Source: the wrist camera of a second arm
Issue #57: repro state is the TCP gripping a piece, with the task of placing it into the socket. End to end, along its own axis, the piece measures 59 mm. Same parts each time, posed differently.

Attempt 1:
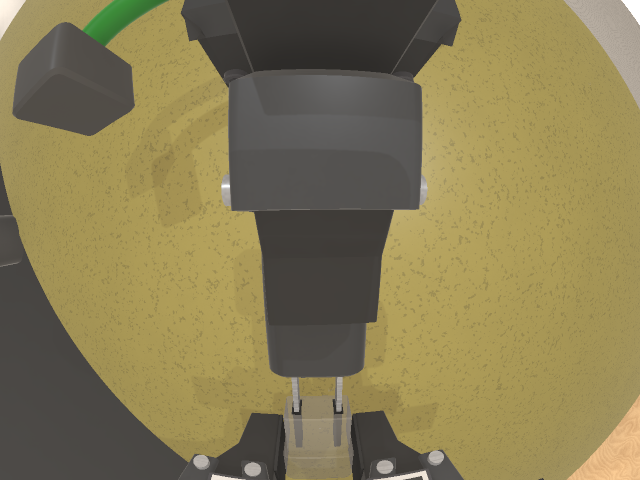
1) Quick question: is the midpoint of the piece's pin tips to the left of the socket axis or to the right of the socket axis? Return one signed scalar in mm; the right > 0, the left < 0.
0
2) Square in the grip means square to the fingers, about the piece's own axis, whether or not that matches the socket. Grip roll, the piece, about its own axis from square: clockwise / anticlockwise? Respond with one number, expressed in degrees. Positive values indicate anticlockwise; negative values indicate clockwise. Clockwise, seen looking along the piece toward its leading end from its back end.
-1.3
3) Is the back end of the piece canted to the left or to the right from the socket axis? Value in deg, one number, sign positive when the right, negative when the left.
0.0
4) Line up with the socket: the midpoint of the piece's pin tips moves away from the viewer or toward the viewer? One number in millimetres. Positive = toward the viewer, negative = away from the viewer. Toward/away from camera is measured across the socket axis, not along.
0
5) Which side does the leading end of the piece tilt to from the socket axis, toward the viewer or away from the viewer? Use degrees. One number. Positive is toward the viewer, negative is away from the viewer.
0.0

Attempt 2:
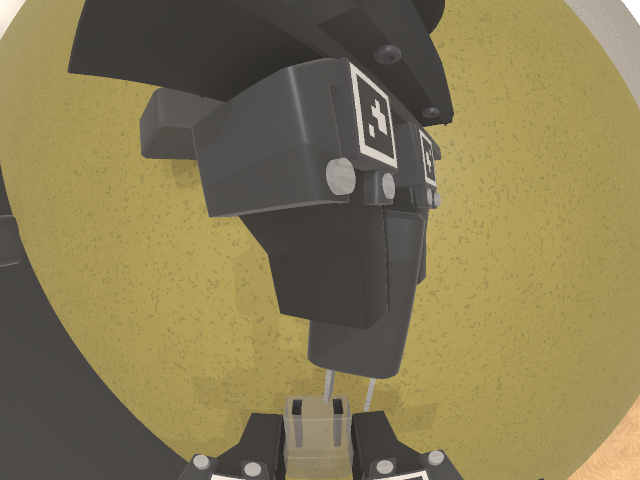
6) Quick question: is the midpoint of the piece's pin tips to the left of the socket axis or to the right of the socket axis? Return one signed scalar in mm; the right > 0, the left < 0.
9
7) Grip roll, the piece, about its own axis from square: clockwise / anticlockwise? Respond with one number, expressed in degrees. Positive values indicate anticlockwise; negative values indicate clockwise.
18.4
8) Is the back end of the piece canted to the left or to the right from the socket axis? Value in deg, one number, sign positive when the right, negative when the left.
4.8
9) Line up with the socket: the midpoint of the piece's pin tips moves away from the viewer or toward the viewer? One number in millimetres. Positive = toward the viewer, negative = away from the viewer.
2
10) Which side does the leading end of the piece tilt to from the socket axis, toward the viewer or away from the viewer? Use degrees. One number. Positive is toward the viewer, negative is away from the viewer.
-2.4
